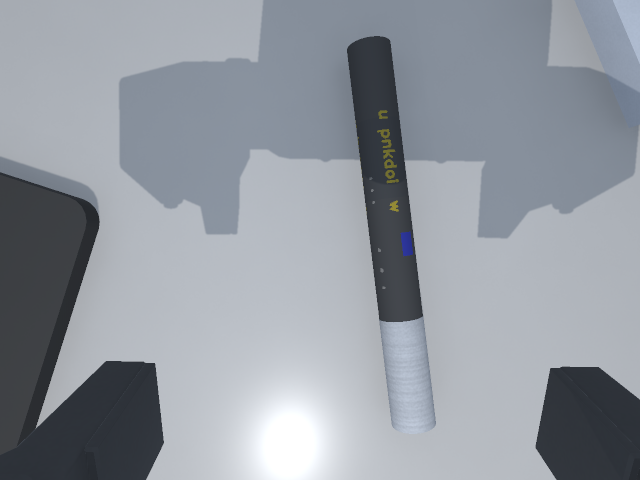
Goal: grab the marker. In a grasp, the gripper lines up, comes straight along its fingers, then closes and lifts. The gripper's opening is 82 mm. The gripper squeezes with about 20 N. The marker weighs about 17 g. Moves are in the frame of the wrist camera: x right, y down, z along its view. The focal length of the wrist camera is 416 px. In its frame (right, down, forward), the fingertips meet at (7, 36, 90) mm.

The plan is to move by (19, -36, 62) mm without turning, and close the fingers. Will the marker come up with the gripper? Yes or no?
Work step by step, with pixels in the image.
Open fingertips: (277, 237) and (502, 240)
Their height above the table: 10 mm
Way in: clear.
The fingers overlap it by 8 mm from their tips.
Width at the pads: 16 mm
Once gripped, the pads press on it about 15° from head-on.
Weight: about 17 g
Center of mass: (391, 237)
The pads can hold that.
Answer: Yes
